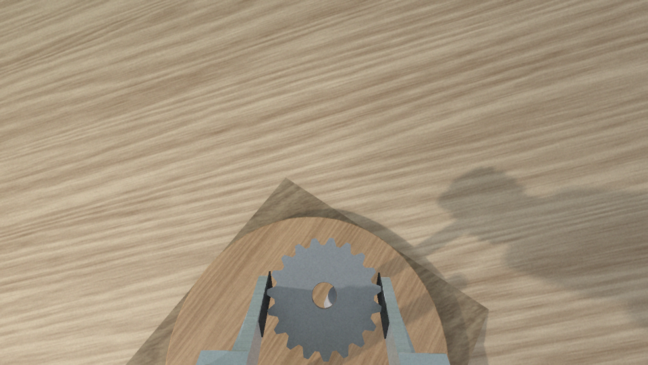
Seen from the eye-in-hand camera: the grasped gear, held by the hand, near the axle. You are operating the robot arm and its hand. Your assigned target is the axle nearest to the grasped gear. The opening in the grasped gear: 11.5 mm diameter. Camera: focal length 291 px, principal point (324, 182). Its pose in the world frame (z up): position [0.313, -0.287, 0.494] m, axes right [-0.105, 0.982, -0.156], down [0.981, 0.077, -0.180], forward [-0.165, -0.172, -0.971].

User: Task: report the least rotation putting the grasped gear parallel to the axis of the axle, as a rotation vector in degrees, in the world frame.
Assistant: [-1, -7, 1]
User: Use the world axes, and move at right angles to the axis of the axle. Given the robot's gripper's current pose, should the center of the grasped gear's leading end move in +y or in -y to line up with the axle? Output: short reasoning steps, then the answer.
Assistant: Move right ≈ 7.4 mm, along [-0.09, 0.98, -0.19]
Move down in the image ≈ -0.6 mm, along [0.95, 0.15, 0.28]
y: 7.4 × 0.98 + -0.6 × 0.15 = 7.2 mm
=> +y
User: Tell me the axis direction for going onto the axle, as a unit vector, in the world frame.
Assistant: [0.30, -0.15, -0.94]
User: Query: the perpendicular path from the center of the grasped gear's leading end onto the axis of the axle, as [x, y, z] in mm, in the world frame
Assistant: [-1.3, 7.1, -1.6]
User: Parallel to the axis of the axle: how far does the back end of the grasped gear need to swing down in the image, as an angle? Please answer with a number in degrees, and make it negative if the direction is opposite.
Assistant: -7
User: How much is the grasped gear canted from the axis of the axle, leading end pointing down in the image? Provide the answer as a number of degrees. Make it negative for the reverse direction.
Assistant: -7
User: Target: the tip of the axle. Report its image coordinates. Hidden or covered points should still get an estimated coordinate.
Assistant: (337, 295)
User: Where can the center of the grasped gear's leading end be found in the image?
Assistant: (324, 294)
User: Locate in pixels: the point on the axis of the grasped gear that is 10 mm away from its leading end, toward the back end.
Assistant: (324, 295)
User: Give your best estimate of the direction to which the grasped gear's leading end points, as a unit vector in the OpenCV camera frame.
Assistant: [0.00, 0.34, 0.94]
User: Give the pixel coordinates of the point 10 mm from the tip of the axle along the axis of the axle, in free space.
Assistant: (339, 293)
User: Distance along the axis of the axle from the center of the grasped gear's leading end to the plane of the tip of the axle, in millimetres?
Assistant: Can't tell exactly when looking along the axis: about 5 to 22 mm. A look from the side would help.
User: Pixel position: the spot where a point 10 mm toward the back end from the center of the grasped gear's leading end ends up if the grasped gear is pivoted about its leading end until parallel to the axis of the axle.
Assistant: (325, 292)
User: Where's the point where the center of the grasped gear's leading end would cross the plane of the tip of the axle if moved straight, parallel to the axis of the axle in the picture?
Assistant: (323, 296)
